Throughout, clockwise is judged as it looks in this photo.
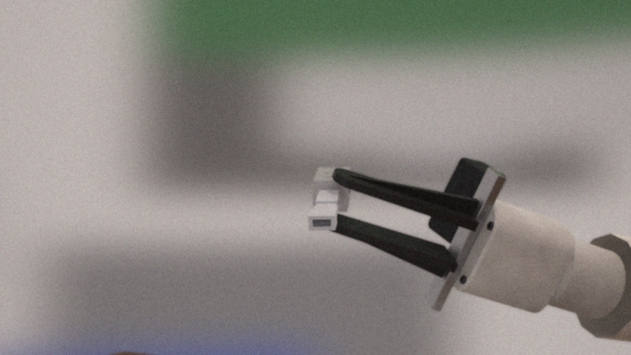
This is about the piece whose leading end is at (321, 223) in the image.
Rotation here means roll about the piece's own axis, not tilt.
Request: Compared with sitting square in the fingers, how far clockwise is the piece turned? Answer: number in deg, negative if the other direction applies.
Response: -24
